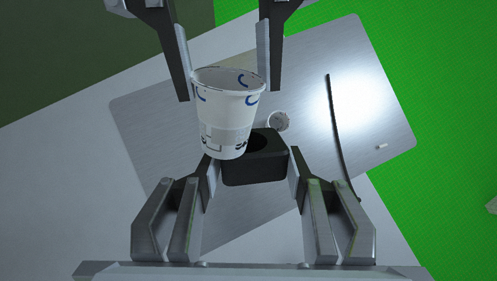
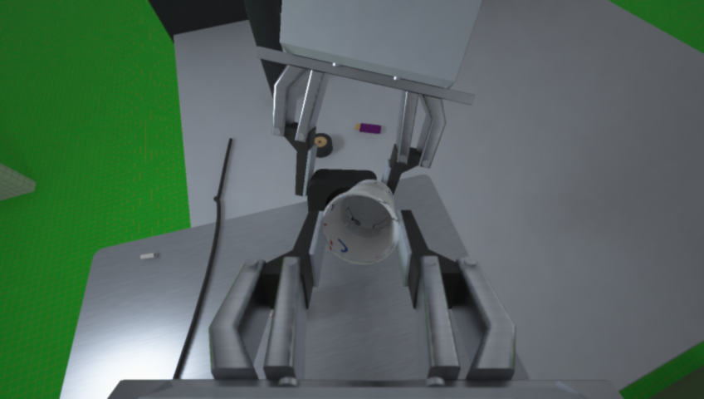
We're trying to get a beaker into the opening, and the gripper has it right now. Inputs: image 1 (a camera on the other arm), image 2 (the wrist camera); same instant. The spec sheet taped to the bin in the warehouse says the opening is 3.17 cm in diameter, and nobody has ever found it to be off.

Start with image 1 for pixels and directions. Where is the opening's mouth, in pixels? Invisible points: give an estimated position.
(245, 140)
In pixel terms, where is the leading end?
(224, 145)
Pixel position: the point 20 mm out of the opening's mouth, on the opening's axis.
(245, 115)
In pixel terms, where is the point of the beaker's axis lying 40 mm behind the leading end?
(228, 87)
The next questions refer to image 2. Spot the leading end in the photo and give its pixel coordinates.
(371, 201)
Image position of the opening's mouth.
(348, 208)
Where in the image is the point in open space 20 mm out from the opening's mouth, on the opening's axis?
(344, 223)
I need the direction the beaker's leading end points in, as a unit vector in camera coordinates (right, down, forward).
[0.19, -0.31, 0.93]
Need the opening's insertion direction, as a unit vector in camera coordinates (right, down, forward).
[0.07, -0.43, 0.90]
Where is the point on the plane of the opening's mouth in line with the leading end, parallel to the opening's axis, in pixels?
(371, 199)
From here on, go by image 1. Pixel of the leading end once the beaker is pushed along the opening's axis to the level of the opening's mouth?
(224, 148)
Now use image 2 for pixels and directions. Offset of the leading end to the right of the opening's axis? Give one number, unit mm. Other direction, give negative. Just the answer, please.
15
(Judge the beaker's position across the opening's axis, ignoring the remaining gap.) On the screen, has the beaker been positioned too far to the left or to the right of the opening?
It has been positioned too far to the right.
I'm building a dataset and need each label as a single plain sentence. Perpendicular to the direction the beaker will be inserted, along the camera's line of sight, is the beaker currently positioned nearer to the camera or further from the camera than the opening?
It is positioned nearer to the camera.
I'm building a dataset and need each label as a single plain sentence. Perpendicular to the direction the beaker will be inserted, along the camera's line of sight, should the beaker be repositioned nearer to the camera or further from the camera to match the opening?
It should be repositioned further from the camera.
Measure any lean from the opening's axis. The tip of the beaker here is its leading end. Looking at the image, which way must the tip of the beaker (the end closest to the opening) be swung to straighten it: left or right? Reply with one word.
left
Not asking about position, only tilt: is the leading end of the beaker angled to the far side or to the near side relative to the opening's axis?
Far side
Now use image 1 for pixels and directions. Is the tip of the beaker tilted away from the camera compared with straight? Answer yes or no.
yes
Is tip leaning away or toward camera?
away
